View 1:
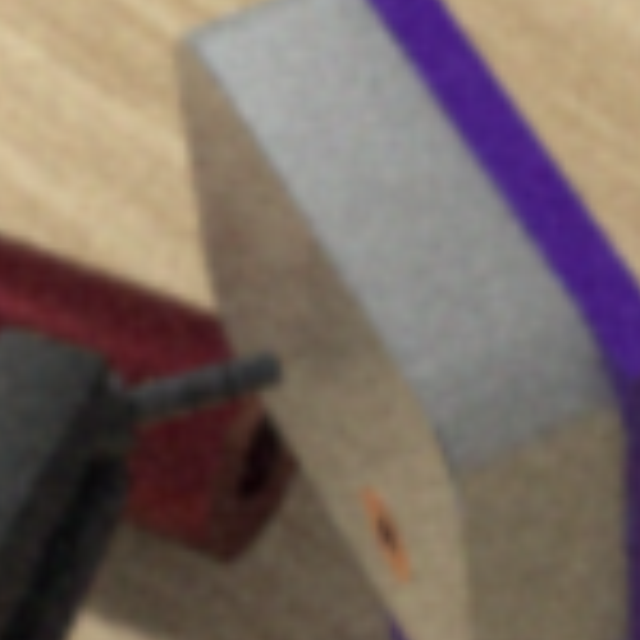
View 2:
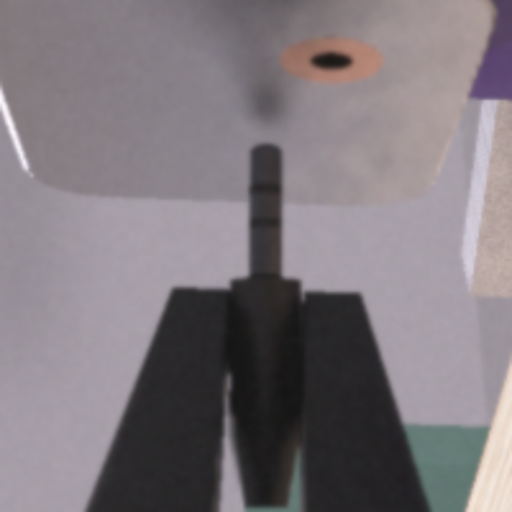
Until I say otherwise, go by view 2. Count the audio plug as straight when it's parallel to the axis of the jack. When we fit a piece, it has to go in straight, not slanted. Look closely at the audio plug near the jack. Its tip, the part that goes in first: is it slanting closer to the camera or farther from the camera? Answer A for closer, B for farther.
A
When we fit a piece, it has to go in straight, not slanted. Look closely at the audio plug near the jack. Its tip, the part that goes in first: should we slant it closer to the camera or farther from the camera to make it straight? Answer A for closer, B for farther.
B
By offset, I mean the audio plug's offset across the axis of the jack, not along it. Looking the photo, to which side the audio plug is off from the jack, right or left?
Left
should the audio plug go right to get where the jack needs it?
yes
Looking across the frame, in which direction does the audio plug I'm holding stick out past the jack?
To the left.
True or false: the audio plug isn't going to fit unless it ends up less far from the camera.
True
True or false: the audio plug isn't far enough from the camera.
False
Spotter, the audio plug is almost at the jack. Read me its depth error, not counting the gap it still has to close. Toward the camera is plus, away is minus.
-17.2 mm
